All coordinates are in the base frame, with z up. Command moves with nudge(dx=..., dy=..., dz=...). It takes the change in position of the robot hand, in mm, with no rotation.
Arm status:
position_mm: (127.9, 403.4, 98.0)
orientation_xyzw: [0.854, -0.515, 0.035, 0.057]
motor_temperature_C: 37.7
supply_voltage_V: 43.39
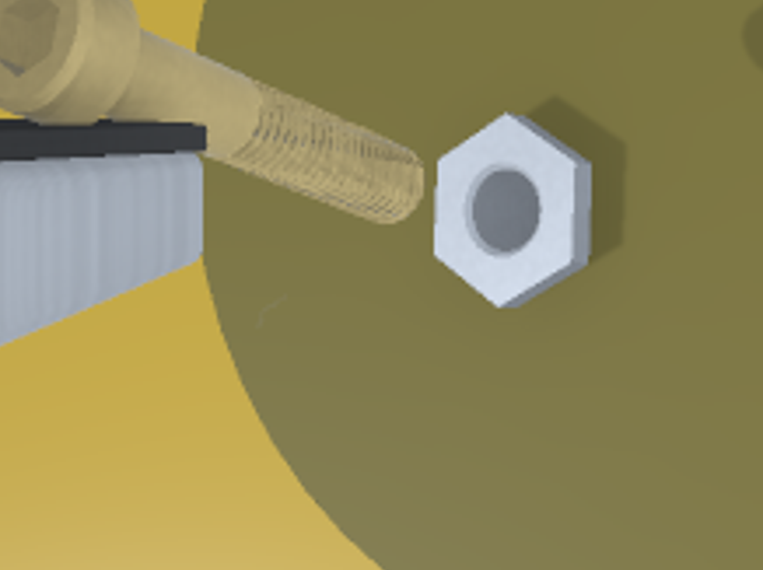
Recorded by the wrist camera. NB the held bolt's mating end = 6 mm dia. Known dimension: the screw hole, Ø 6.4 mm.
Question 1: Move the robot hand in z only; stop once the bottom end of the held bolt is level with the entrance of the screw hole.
nudge(dx=0.0, dy=0.0, dz=-13.4)

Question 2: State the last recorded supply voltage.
43.39 V
